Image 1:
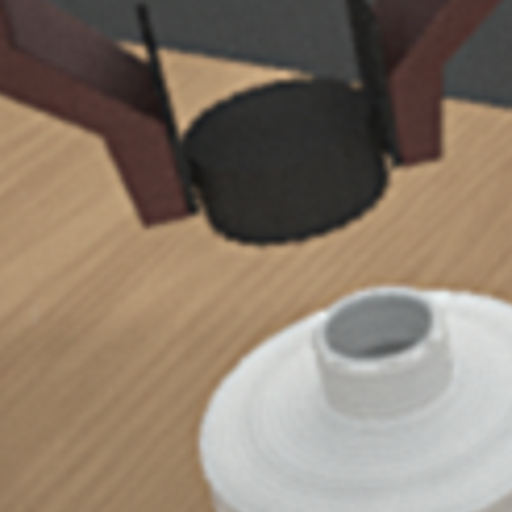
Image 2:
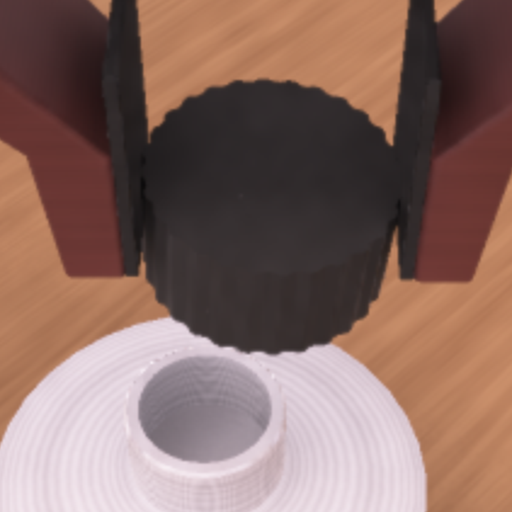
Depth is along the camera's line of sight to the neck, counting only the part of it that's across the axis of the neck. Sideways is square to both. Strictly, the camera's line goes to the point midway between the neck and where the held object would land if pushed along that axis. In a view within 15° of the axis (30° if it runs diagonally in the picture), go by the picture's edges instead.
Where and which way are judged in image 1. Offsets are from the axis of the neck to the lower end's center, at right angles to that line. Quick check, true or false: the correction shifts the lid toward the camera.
False

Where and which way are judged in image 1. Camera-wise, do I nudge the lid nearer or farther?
farther

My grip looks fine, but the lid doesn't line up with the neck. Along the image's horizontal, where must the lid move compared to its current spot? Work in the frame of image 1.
To the right of it.

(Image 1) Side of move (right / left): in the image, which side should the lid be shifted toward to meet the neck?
Right

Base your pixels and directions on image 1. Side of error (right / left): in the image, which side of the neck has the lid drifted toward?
Left

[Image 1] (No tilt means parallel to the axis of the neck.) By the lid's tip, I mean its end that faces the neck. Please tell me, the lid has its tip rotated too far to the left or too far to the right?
Too far to the right.

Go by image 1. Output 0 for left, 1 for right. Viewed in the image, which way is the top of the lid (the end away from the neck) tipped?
0

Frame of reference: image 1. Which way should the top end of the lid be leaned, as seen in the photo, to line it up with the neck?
Right

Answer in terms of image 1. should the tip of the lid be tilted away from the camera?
yes

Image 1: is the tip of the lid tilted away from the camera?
no

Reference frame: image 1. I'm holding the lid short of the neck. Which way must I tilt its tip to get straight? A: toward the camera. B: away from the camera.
B
